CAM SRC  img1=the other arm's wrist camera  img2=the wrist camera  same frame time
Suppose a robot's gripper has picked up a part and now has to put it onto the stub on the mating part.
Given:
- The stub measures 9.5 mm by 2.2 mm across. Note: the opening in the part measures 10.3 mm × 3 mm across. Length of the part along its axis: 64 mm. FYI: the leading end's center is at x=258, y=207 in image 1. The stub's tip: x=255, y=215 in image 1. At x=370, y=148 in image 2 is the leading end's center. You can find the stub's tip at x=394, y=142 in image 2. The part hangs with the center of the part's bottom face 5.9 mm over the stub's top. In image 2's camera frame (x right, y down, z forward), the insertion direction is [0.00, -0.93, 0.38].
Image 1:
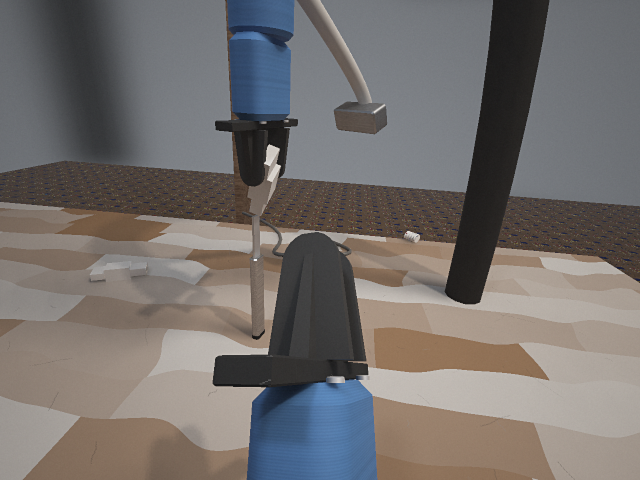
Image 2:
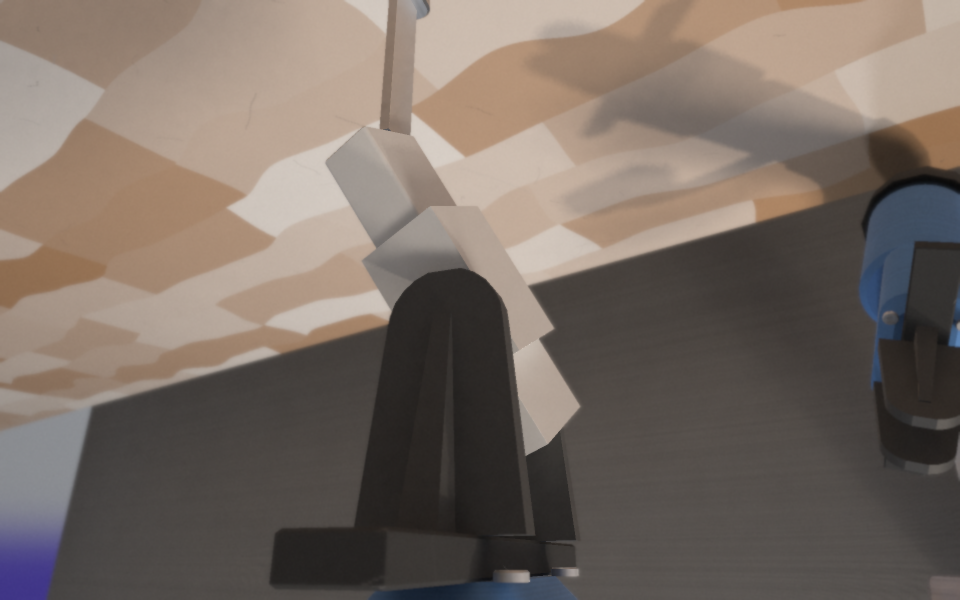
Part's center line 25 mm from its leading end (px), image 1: x=262, y=189
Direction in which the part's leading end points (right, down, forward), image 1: [-0.28, 0.54, 0.80]
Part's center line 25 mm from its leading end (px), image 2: x=436, y=255
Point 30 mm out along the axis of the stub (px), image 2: x=386, y=273
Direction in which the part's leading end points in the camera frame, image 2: [-0.52, -0.85, 0.10]
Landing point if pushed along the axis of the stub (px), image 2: x=372, y=123
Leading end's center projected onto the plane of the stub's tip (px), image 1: x=258, y=213
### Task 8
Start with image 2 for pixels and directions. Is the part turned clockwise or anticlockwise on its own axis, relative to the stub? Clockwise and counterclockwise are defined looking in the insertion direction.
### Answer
Anticlockwise
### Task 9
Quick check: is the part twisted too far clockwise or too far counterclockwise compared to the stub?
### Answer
counterclockwise
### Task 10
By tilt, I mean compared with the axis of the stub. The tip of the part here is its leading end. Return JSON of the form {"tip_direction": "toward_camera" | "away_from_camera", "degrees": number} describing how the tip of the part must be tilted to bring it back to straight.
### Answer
{"tip_direction": "away_from_camera", "degrees": 9.0}
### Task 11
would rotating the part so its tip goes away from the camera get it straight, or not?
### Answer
yes
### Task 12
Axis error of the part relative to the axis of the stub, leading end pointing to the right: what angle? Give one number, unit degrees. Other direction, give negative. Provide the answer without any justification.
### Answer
-33.7
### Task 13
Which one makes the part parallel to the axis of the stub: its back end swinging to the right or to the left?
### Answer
Left
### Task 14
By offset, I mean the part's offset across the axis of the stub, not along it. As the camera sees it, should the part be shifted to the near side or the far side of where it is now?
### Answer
the far side
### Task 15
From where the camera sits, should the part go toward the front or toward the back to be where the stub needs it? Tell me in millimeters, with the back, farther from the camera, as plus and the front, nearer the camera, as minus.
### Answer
+5.7 mm
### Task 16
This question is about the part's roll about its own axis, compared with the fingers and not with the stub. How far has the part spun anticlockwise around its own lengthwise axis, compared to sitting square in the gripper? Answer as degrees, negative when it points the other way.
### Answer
+17.9
